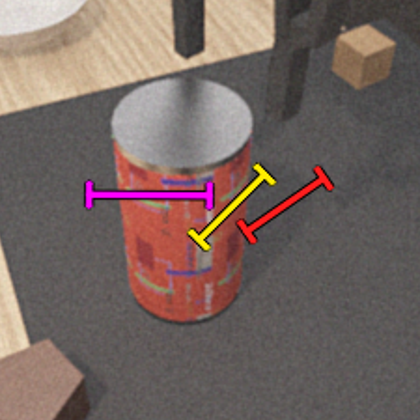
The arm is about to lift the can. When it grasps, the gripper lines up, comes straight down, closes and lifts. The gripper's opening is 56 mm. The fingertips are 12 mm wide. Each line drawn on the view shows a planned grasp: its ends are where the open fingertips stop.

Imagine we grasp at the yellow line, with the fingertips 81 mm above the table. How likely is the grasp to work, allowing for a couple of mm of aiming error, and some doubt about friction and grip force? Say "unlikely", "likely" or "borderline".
unlikely
